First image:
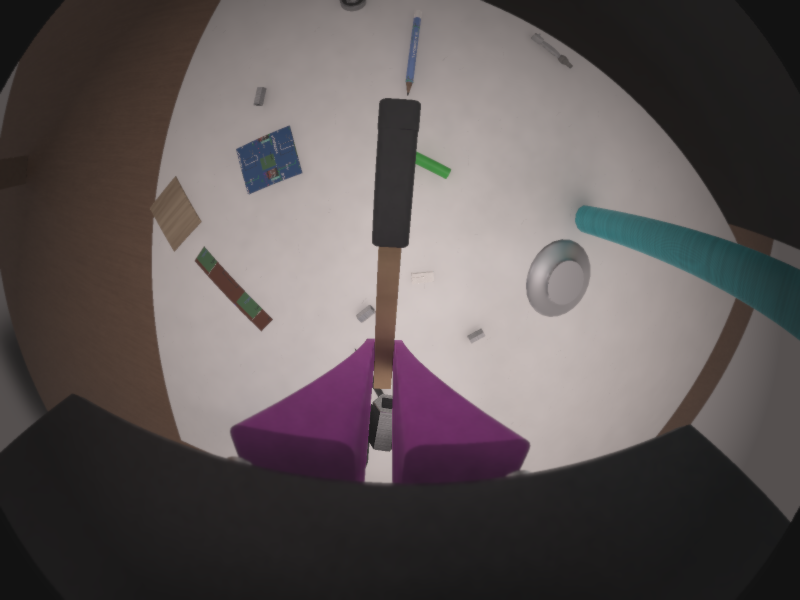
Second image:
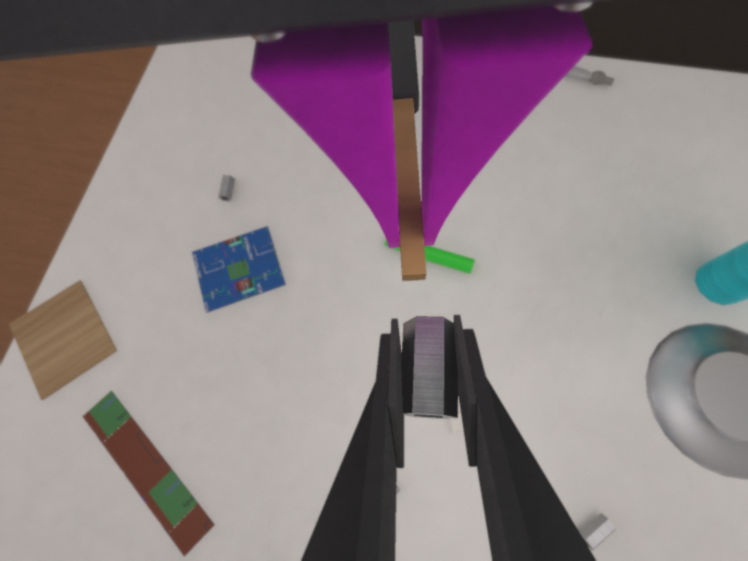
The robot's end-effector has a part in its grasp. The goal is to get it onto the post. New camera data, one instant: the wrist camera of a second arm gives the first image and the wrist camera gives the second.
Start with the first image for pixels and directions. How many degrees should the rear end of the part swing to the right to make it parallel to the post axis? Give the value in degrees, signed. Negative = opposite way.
+5.6

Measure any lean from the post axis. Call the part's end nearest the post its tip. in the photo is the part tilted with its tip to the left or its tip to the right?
right

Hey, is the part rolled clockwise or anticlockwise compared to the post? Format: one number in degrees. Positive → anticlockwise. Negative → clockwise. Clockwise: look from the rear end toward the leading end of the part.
+3.1

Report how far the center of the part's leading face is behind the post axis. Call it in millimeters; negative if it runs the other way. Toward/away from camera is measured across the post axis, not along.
+1

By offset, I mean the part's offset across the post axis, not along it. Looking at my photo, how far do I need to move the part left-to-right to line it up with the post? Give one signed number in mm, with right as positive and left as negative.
-3 mm

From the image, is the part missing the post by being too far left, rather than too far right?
No

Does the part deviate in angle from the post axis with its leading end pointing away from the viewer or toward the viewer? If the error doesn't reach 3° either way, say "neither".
Away

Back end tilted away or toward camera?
toward
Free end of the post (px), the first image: (382, 382)
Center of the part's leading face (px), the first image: (390, 403)
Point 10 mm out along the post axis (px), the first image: (381, 400)
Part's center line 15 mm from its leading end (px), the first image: (384, 429)
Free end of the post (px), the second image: (413, 277)
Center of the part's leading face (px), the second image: (430, 323)
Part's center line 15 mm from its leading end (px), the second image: (428, 382)
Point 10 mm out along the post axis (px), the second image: (416, 314)
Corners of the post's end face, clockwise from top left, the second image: (401, 275), (426, 273), (425, 279), (402, 281)
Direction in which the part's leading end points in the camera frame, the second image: [0.07, -0.92, 0.38]
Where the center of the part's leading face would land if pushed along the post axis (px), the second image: (426, 277)
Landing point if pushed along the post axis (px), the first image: (391, 382)
